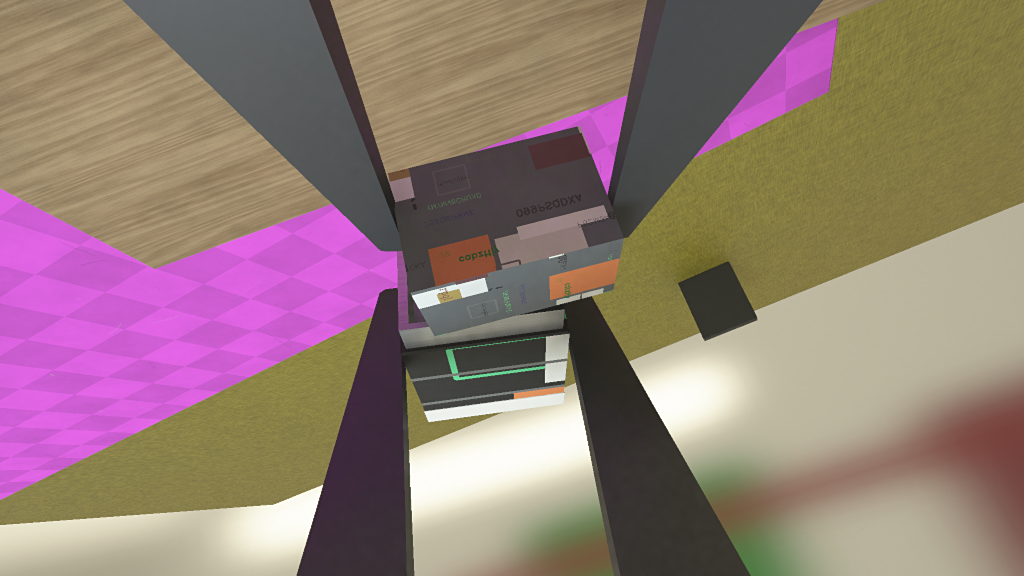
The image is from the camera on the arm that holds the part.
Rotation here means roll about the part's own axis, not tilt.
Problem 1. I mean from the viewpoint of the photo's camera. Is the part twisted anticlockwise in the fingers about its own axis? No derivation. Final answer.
Yes
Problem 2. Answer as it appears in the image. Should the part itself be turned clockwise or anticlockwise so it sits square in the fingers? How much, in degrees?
Clockwise, 11 deg
